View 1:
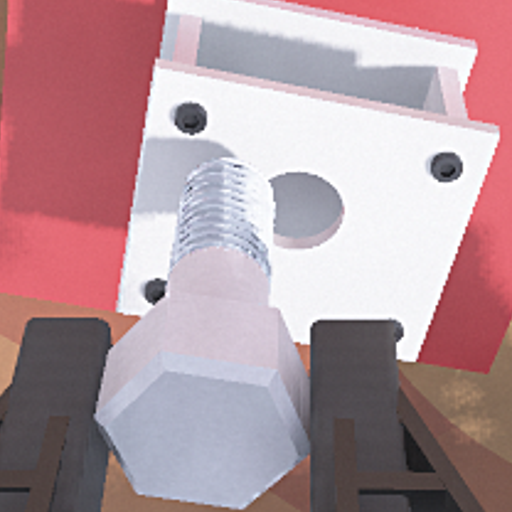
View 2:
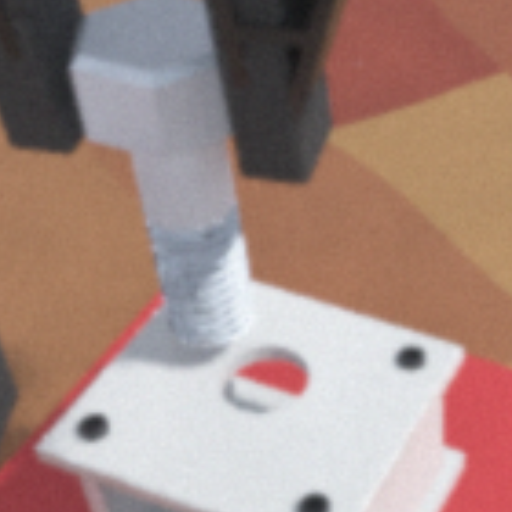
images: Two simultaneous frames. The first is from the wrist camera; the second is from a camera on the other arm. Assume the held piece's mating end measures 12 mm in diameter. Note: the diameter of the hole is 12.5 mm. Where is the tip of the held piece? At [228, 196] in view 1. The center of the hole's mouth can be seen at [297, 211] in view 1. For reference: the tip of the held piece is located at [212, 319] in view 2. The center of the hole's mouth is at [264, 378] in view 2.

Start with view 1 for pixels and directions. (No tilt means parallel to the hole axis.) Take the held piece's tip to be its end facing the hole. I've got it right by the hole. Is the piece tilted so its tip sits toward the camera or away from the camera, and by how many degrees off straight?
Tip away from the camera, 2°
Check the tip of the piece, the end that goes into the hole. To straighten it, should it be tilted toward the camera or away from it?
Toward the camera
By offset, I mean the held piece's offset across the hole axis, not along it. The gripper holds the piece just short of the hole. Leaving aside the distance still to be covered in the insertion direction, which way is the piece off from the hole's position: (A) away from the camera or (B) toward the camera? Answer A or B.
B
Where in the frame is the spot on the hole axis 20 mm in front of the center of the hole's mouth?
[297, 305]
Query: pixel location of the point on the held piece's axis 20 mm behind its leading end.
[218, 287]
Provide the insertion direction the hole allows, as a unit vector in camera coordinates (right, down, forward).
[0.00, -0.63, 0.78]
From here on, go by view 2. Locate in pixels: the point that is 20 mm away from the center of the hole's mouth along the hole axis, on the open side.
[245, 272]
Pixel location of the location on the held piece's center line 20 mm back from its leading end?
[190, 205]
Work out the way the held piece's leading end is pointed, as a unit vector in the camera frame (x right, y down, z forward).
[-0.01, 0.74, 0.67]
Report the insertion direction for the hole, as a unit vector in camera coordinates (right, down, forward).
[-0.01, 0.71, 0.70]
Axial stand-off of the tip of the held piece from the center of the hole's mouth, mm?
5 mm
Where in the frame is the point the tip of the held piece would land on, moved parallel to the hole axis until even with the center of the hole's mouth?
[217, 342]
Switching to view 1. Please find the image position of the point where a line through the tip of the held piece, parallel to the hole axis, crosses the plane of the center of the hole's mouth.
[229, 177]
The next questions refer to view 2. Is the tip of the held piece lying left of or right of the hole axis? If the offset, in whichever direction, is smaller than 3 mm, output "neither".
Left
